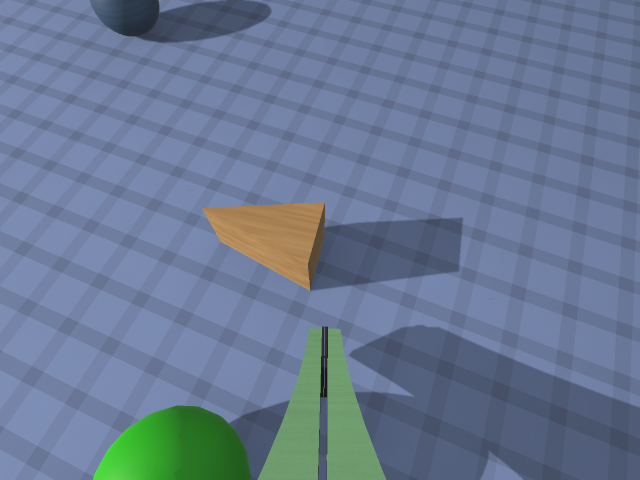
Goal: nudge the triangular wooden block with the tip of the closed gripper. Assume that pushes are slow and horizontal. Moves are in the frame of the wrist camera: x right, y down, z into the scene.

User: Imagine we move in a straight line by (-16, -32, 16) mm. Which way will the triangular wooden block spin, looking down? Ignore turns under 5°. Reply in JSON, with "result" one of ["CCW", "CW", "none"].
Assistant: {"result": "CCW"}

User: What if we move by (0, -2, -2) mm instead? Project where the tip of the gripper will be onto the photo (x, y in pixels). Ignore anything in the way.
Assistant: (324, 336)
